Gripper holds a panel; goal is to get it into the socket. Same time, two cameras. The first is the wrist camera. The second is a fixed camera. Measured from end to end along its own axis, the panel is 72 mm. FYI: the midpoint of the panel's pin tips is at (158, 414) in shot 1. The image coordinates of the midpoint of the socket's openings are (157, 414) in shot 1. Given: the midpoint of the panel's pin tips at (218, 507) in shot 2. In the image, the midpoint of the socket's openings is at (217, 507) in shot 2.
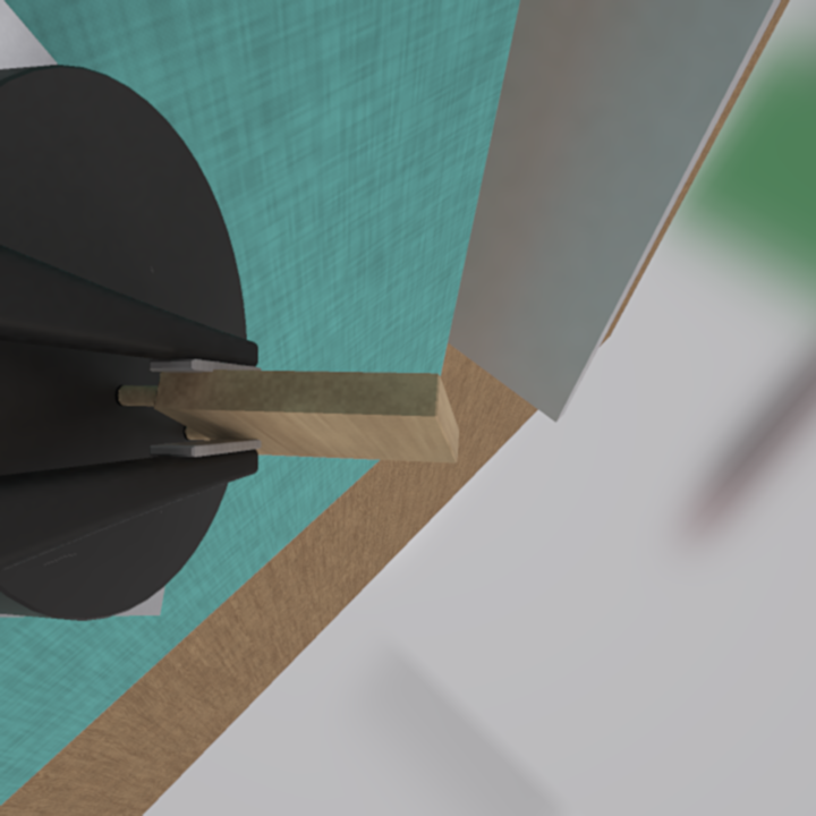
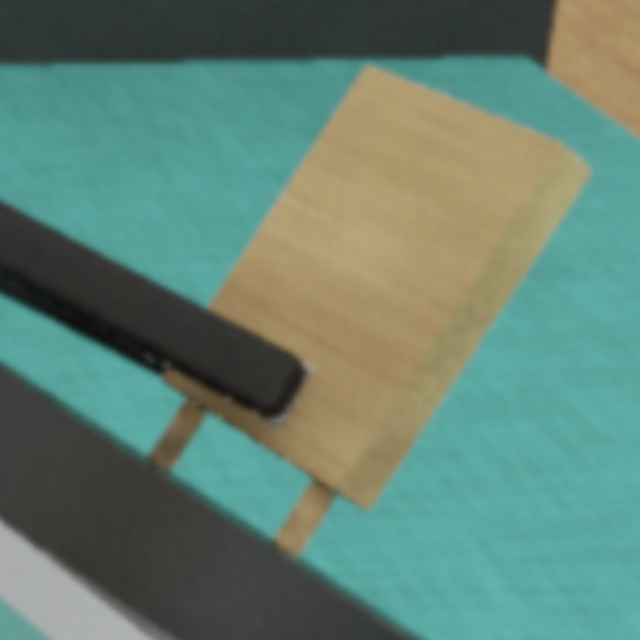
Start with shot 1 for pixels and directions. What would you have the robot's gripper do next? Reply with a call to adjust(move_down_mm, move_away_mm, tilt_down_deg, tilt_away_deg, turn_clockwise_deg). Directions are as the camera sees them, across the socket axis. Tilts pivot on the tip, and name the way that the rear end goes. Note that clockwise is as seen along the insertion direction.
adjust(0.0, -0.1, 0, 0, 0)

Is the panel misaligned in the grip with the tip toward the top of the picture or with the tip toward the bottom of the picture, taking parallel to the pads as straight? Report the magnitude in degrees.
2° up

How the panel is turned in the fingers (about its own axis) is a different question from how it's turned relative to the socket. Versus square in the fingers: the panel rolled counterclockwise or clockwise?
Clockwise
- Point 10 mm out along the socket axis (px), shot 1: (195, 415)
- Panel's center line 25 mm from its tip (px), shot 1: (253, 417)
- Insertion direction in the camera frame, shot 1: [-0.98, -0.02, 0.18]
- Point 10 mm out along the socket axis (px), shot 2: (252, 453)
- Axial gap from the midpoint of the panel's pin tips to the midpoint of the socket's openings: 0.2 mm
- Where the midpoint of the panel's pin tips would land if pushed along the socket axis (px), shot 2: (217, 508)
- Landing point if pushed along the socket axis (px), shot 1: (157, 414)
